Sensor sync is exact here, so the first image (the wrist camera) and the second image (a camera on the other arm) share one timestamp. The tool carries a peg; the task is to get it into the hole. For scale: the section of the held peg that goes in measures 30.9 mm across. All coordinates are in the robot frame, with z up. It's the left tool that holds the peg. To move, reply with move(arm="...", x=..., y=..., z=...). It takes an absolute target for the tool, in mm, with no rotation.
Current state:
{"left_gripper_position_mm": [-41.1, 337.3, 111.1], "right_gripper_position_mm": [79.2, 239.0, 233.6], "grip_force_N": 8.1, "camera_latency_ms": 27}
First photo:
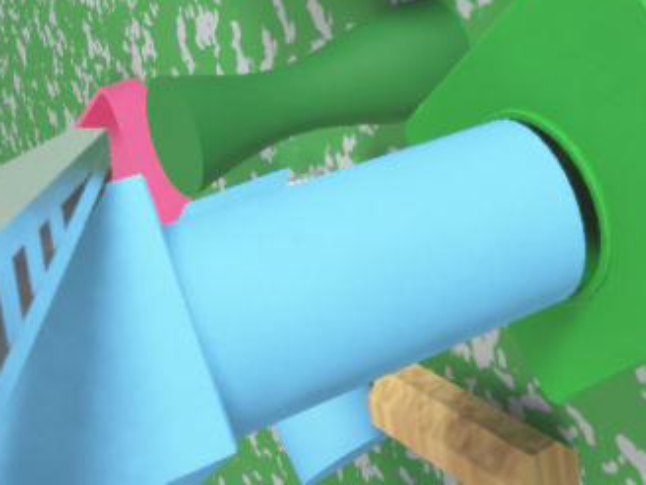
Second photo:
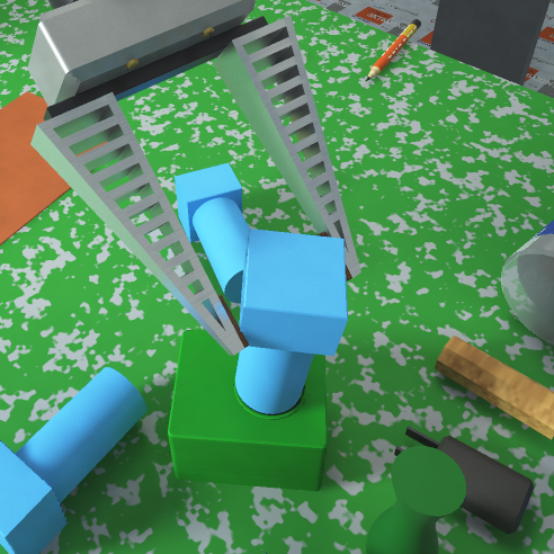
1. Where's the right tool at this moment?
[79.2, 239.0, 233.6]

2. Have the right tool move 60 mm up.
move(arm="right", x=79.2, y=239.0, z=293.6)

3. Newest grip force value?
8.1 N

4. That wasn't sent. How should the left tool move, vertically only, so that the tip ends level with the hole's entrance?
move(arm="left", x=-41.1, y=337.3, z=108.9)
